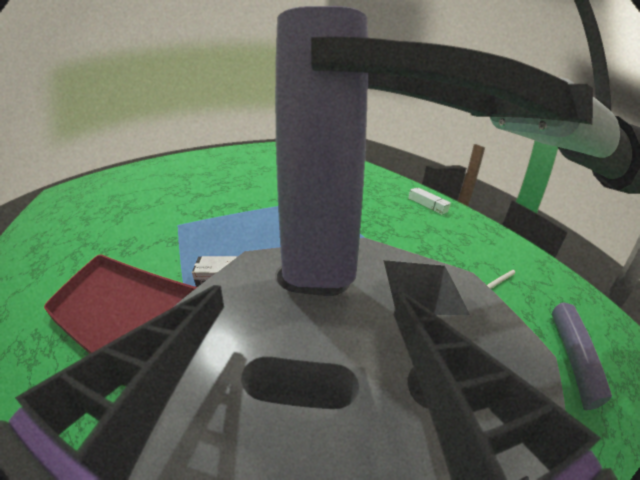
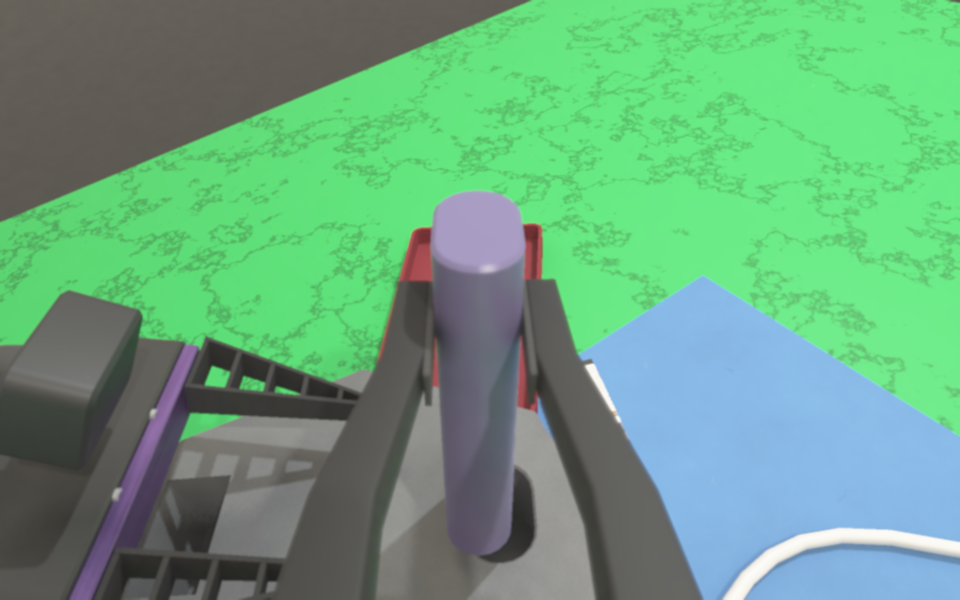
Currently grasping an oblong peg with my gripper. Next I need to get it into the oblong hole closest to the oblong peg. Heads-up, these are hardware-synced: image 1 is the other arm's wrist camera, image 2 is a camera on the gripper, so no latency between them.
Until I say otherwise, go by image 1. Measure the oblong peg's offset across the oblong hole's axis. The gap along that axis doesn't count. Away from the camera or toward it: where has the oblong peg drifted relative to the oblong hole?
Toward it

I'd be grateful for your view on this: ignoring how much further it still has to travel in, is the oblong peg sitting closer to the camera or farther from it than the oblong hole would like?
closer

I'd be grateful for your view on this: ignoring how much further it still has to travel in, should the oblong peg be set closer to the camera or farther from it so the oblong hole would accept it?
farther

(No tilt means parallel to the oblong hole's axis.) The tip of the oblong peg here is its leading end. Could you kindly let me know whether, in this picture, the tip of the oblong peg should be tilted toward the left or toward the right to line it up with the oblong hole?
The tip should be tilted toward the left.

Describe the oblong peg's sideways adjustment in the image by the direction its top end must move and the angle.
Right, 5°

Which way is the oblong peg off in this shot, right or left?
It's off to the right.

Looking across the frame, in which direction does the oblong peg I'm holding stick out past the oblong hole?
To the right.

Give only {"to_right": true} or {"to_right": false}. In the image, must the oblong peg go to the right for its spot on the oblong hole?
{"to_right": false}

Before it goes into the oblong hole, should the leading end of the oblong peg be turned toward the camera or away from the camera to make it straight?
away
